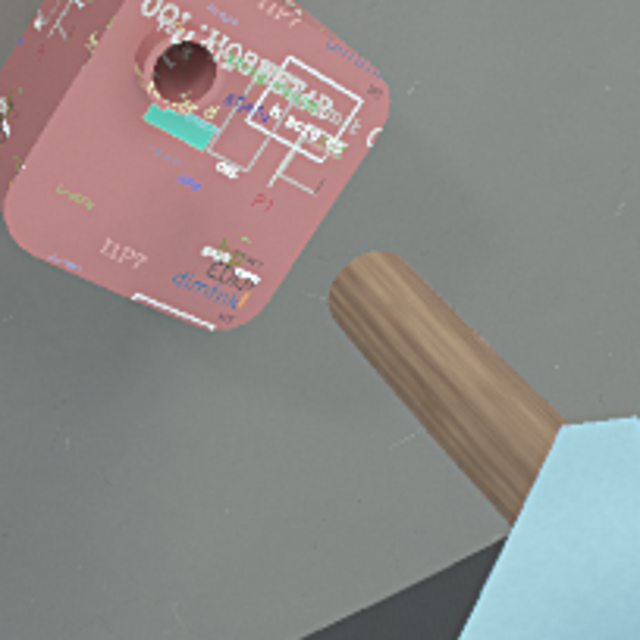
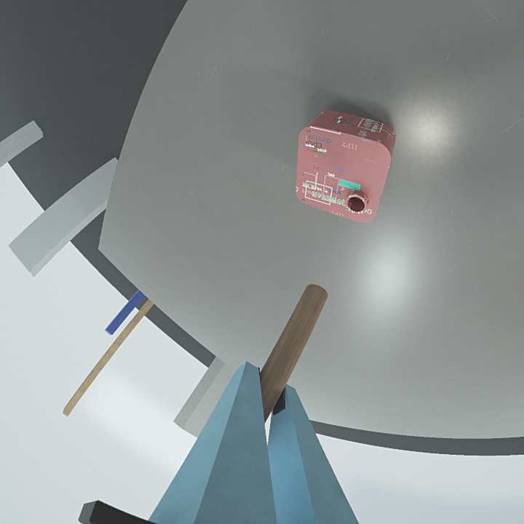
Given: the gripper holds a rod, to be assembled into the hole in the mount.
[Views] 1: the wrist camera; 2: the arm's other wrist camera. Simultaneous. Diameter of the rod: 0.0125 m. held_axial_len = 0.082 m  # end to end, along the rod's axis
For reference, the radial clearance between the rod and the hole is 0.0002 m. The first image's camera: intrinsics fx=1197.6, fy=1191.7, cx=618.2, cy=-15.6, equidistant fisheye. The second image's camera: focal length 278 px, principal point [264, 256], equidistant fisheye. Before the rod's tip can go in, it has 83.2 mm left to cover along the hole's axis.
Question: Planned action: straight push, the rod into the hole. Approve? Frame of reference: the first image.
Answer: Yes. It's lined up and straight, so guide it straight in.
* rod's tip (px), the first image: [371, 292]
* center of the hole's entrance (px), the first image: [185, 73]
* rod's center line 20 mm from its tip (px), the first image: [444, 372]
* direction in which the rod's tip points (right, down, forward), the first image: [-0.59, -0.29, 0.76]
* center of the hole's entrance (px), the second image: [355, 204]
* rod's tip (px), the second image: [316, 292]
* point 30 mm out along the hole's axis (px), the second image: [345, 229]
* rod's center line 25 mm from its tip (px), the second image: [297, 331]
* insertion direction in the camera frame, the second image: [0.46, -0.67, 0.58]
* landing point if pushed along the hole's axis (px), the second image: [355, 204]
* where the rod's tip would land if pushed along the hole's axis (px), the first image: [185, 72]
